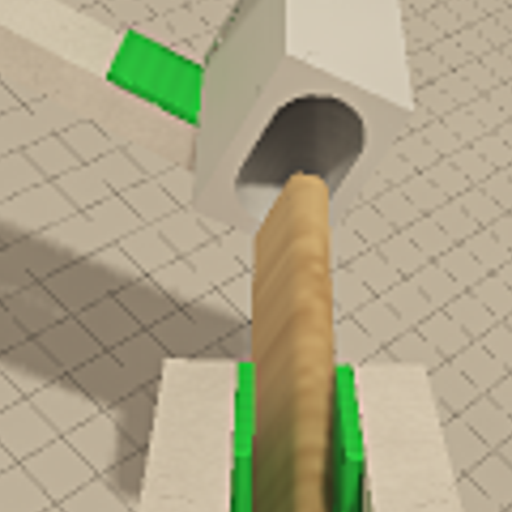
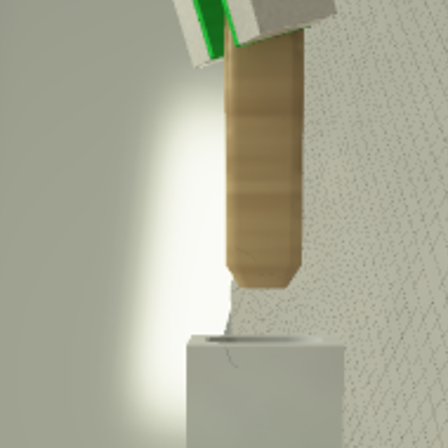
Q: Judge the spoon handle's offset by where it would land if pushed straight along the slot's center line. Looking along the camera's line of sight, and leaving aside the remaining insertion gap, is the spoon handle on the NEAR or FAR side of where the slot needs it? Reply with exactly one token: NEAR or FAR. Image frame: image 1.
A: NEAR
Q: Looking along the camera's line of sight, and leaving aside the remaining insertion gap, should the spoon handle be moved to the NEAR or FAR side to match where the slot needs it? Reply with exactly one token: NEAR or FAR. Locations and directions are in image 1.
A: FAR
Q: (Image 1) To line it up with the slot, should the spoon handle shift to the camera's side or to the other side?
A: the other side
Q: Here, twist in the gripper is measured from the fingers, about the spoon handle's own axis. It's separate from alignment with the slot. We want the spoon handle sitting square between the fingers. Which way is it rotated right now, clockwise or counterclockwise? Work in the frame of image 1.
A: Right now it's rotated clockwise, by 26.1°.
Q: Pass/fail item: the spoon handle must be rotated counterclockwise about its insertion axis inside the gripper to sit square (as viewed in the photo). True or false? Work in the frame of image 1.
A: True
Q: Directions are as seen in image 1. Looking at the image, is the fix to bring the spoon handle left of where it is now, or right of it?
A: The fix is to bring it right.
